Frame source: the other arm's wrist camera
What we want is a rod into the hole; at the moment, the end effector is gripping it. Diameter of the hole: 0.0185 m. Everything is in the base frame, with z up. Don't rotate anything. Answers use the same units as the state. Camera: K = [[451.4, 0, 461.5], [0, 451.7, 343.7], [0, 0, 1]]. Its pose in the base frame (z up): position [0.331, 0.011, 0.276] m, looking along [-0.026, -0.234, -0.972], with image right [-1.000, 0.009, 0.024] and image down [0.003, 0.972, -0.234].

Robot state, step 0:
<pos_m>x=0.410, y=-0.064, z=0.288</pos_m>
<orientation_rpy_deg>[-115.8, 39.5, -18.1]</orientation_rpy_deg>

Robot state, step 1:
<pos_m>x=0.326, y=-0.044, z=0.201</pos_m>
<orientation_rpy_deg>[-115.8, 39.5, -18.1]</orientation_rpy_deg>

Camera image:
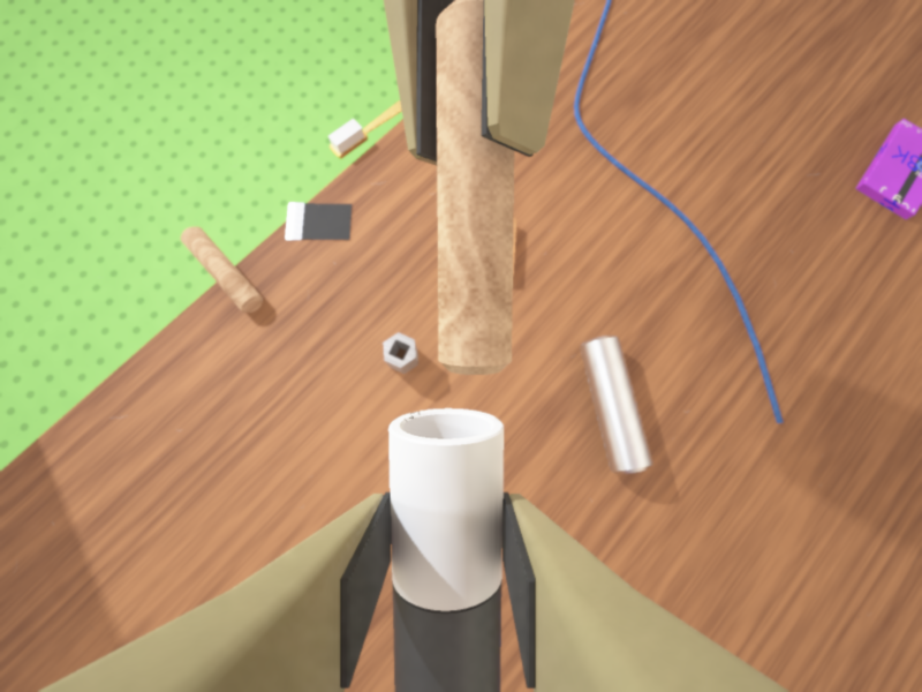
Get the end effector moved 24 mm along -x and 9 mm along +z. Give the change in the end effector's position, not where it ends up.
x=-0.024, y=0.000, z=0.009
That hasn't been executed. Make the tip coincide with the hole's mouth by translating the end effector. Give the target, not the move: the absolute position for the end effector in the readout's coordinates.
x=0.332, y=-0.034, z=0.196
